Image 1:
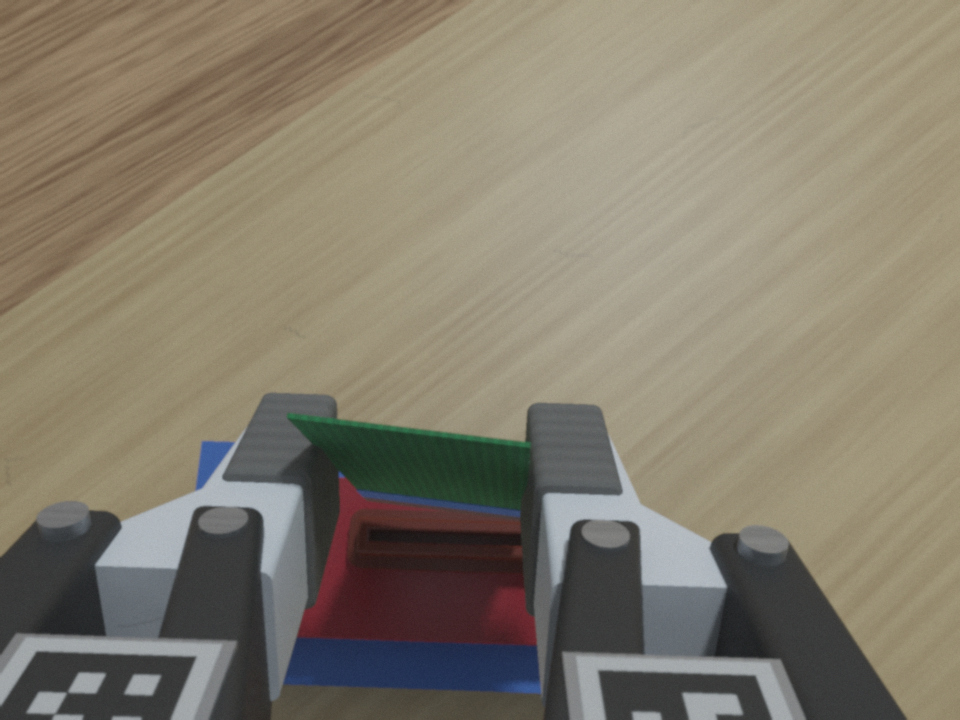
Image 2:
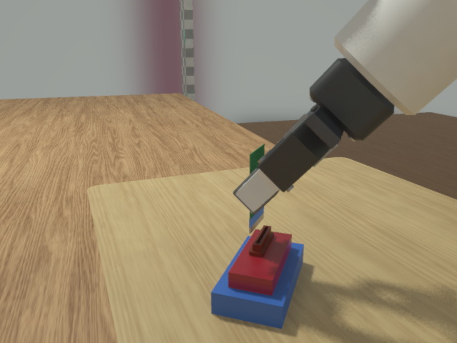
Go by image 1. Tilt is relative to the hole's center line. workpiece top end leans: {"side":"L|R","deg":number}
{"side":"L","deg":2}
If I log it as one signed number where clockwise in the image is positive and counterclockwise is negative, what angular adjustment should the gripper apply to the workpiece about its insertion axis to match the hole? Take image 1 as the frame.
-6°
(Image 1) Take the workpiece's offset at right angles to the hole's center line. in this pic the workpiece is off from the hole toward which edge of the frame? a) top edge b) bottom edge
a
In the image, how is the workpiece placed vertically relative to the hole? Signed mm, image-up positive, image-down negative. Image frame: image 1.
+4 mm
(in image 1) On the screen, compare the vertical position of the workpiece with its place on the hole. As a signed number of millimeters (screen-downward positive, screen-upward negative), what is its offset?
-4 mm
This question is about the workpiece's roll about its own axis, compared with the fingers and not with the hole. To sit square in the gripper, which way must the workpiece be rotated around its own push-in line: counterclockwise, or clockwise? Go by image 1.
It must be rotated counterclockwise, by 6 degrees.
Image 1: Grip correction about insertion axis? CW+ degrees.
-6°
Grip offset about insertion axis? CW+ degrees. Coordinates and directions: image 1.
+6°
